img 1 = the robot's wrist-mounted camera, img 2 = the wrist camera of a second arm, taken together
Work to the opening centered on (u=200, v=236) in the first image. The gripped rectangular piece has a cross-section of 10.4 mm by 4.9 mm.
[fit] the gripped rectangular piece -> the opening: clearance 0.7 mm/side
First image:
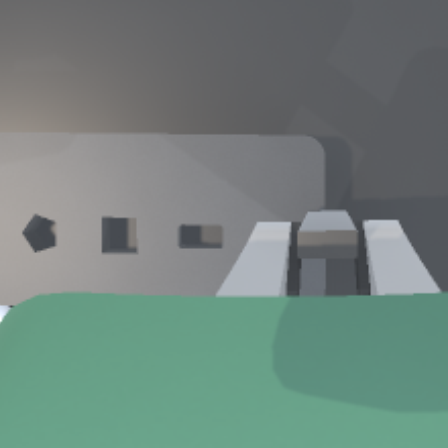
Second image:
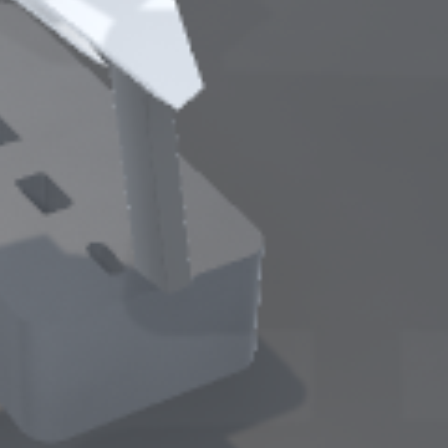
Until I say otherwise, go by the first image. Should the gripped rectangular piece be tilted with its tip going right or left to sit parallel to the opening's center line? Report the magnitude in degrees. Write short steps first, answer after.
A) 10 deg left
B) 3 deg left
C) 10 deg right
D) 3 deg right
Tip at [327, 220]
50 mm back along its center line: [327, 240]
If it were straight, that would be at [374, 229]
The difference has a component of 46.2 px left
At about 5.31 px/mm, that's 46.2 / 5.31 = 8.7 mm
Its rear end leans asin(8.7 / 50) = 10° that way, so its tip points right
Final answer: A
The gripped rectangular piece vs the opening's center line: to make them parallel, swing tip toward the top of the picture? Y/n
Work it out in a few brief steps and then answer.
Tip at [327, 220]
50 mm back along its center line: [327, 240]
If it were straight, that would be at [374, 229]
The difference has a component of 10.1 px toward the bottom of the picture
At about 5.41 px/mm, that's 10.1 / 5.41 = 1.9 mm
Its rear end leans asin(1.9 / 50) = 2° that way, so its tip points toward the top of the picture
Final answer: no
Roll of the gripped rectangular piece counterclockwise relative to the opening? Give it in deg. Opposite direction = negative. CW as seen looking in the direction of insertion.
+1
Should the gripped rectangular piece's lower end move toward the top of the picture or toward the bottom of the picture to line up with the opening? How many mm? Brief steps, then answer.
Tip at [327, 220], opening at [200, 236]
Gap along the axis ≈ 2.3 mm
Pushed straight in, it lands at [325, 220]
Its miss has a component of 16.6 px toward the top of the picture
Scale that way ≈ 3.78 px/mm
Offset = 16.6 / 3.78 = 4.4 mm
Final answer: 4.4 mm down
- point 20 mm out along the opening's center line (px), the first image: [198, 242]
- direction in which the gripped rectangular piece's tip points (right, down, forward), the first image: [0.04, 0.05, 1.00]
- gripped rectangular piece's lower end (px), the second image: [163, 276]
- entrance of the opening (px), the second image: [43, 193]
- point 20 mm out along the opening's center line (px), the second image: [41, 99]
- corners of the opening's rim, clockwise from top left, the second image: [12, 181], [43, 171], [76, 204], [44, 215]
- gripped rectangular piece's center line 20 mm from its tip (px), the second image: [151, 171]
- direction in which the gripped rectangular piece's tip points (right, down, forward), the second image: [0.10, 0.71, 0.70]
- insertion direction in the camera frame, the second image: [-0.02, 0.61, 0.79]
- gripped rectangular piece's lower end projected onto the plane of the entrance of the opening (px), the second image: [163, 287]
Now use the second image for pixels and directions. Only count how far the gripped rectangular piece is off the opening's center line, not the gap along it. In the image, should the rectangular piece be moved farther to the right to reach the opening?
No
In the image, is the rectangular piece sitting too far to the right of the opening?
Yes
